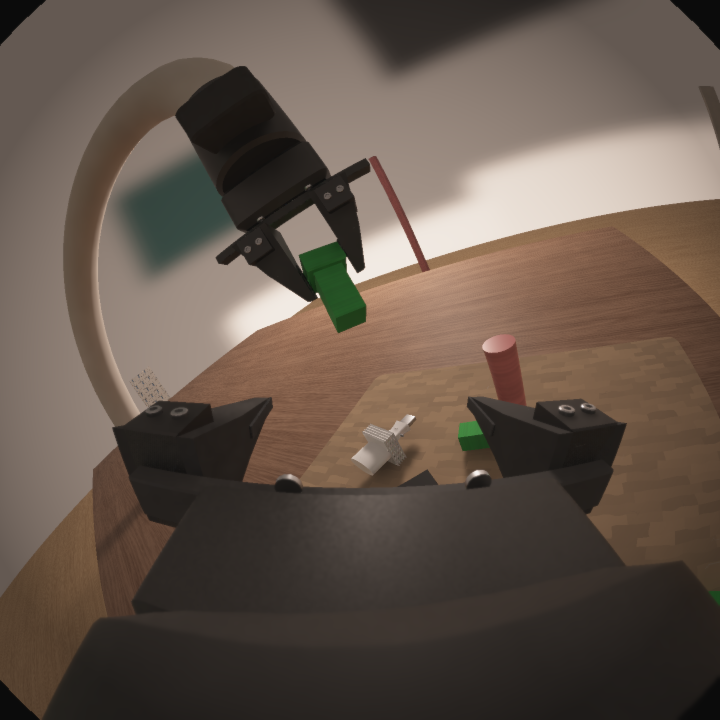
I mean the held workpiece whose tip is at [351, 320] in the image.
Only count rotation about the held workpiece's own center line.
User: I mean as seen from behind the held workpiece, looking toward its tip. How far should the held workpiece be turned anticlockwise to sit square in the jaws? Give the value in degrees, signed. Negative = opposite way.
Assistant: -19

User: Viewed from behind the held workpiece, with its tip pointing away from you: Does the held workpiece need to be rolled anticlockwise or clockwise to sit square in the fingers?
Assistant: Clockwise

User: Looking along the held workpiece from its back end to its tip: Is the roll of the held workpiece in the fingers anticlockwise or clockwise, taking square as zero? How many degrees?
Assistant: Anticlockwise, 19°
